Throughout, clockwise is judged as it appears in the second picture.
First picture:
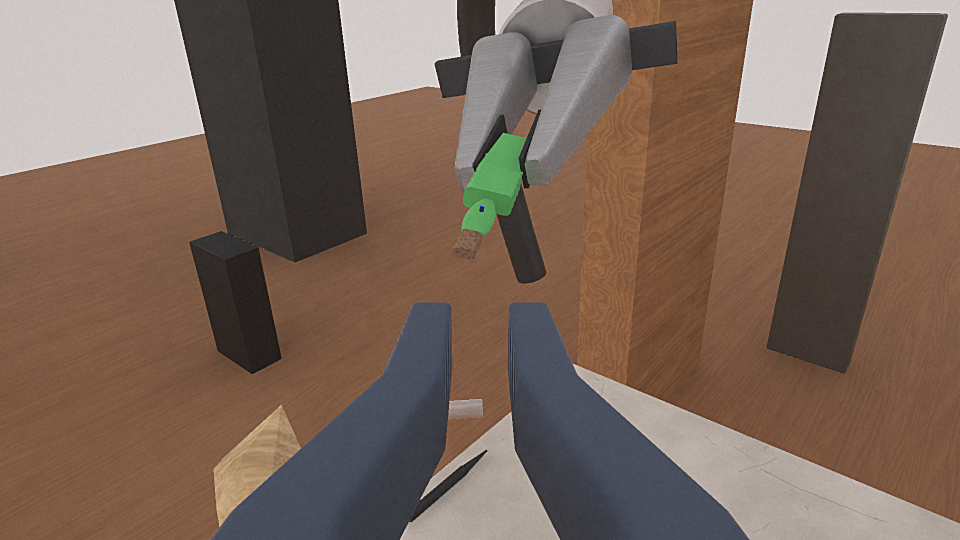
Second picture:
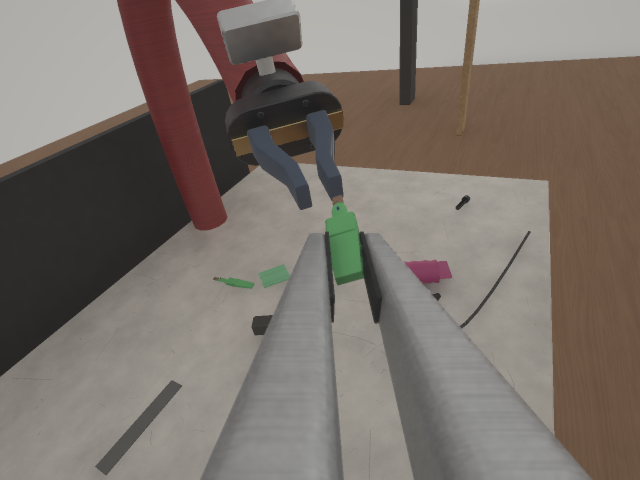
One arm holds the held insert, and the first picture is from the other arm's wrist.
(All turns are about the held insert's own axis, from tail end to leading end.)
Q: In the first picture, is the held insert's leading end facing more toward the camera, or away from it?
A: toward

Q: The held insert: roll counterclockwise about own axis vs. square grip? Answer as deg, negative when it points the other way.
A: 20
